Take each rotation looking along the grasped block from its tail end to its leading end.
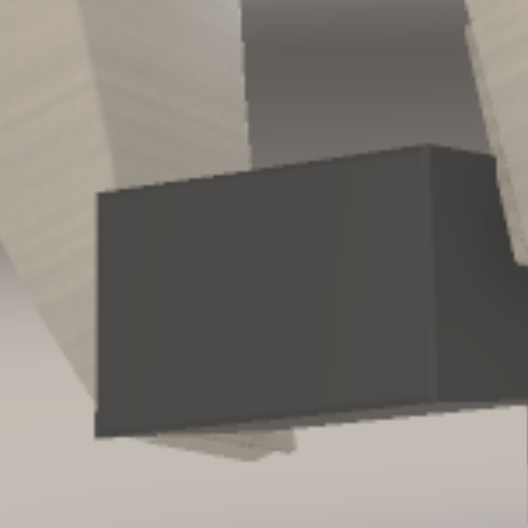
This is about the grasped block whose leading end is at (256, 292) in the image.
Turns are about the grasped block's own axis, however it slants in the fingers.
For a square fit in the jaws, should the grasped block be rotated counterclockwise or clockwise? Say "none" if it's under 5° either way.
Clockwise

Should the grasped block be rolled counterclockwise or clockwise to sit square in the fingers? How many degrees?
Clockwise, 16°
